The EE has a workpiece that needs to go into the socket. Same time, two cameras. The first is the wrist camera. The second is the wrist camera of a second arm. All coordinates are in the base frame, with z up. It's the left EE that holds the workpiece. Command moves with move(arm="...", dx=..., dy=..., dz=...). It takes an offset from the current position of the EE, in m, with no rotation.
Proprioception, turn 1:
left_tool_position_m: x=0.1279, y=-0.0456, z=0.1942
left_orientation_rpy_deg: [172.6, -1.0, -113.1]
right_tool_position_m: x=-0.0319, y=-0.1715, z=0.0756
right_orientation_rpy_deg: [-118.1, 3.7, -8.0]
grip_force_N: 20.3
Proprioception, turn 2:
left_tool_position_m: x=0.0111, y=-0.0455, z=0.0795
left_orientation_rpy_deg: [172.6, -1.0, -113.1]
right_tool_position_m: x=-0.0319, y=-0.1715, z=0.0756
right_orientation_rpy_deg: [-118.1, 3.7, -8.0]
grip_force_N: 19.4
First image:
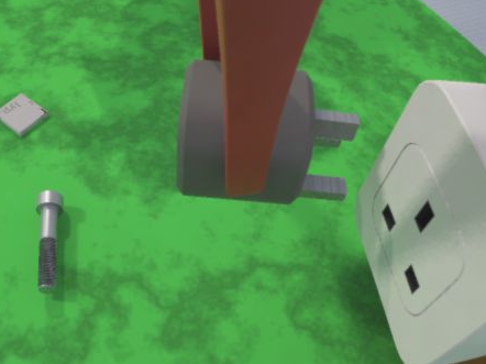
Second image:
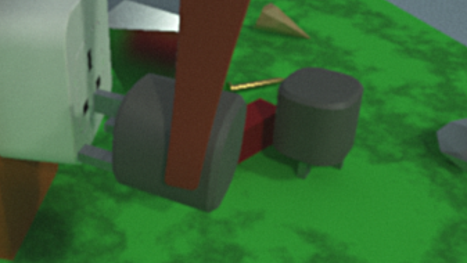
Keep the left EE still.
move(arm="left", dx=0.0000, dy=0.0000, dz=0.0000)

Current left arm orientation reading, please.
[172.6, -1.0, -113.1]
